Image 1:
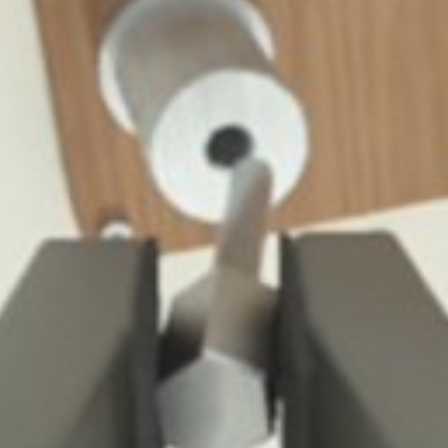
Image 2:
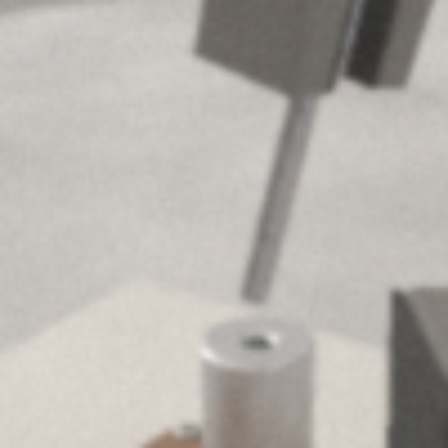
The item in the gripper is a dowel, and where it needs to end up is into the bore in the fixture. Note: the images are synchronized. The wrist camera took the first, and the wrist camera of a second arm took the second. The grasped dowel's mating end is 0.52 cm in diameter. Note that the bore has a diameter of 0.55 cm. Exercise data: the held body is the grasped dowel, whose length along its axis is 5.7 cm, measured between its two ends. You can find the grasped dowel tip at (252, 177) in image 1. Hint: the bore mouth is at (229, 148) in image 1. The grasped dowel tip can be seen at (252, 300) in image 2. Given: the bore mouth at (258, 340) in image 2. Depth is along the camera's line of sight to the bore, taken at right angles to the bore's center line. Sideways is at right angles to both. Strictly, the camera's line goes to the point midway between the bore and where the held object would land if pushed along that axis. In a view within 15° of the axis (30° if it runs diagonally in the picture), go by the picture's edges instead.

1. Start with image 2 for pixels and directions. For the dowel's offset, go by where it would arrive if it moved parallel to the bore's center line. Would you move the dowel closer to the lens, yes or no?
No
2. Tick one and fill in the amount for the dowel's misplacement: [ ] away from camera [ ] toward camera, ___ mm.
Toward camera, 0.6 mm
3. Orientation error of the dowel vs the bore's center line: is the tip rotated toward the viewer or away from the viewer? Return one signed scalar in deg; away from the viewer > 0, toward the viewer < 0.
-9
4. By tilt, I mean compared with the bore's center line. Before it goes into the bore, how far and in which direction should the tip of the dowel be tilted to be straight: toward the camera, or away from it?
9° away from the camera
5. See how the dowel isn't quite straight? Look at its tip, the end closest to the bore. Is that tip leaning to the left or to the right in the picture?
Left
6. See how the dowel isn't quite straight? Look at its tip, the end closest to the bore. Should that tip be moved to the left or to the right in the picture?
Right
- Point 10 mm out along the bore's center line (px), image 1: (247, 182)
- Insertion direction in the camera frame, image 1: [-0.22, -0.45, 0.86]
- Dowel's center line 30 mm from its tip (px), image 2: (296, 130)
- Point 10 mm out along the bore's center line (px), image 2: (257, 288)
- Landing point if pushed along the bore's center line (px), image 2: (253, 342)
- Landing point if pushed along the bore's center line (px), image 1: (238, 149)
